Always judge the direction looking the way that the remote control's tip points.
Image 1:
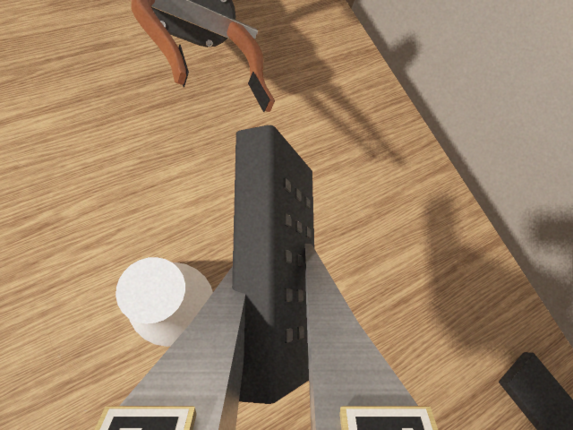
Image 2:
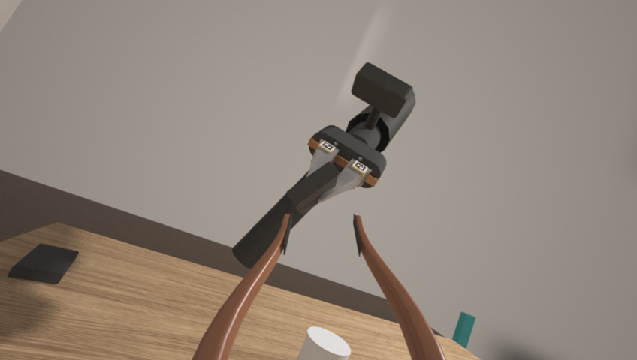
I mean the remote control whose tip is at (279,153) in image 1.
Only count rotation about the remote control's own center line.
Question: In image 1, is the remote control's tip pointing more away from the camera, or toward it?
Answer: away
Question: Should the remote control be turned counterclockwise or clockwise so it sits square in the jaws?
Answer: clockwise
